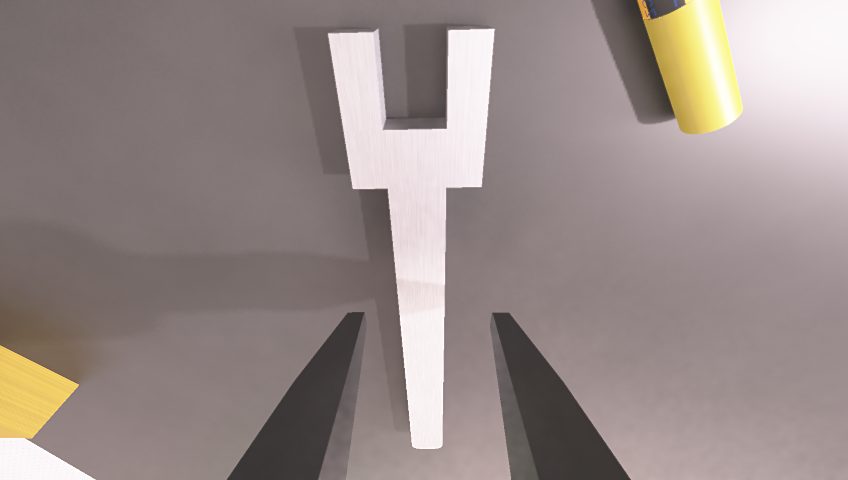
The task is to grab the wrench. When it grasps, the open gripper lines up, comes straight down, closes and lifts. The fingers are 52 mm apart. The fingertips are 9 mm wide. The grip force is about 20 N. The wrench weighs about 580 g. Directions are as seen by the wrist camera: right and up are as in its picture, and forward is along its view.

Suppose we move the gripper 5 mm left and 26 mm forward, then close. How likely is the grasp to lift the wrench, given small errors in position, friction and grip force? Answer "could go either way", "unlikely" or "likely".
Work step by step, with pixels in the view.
Open fingertips: [365, 306] and [471, 307]
Their height above the table: 6 mm
Way in: clear.
The fingers overlap it by 6 mm from their tips.
Width at the pads: 20 mm
Once gripped, the pads press on it head-on.
Weight: about 580 g
Center of mass: [422, 304], 2 mm horizontally from the middle of where it's gripped
The pads can hold that.
Answer: likely

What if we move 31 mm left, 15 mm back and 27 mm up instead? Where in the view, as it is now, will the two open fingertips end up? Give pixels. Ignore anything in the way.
[276, 255] and [416, 255]
